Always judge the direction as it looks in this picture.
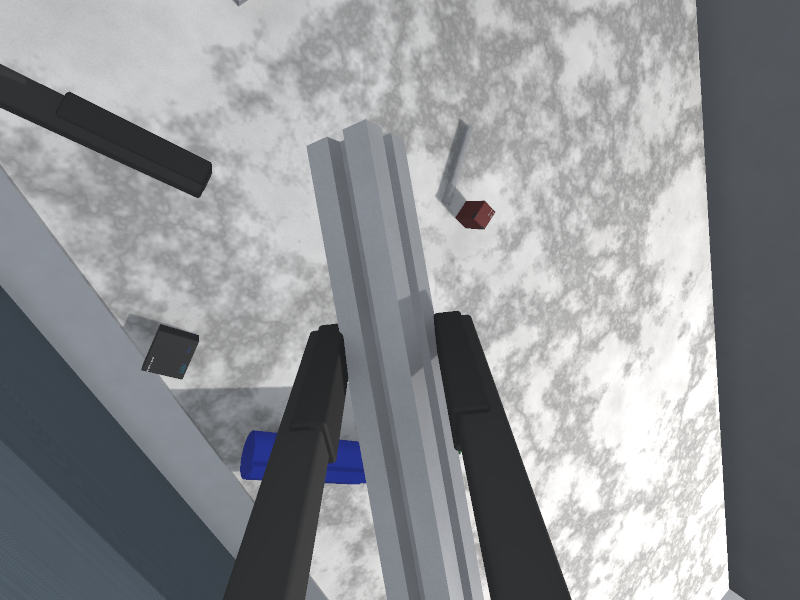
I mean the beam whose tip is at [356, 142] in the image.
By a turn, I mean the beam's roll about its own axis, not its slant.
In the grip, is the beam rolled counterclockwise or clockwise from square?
Counterclockwise
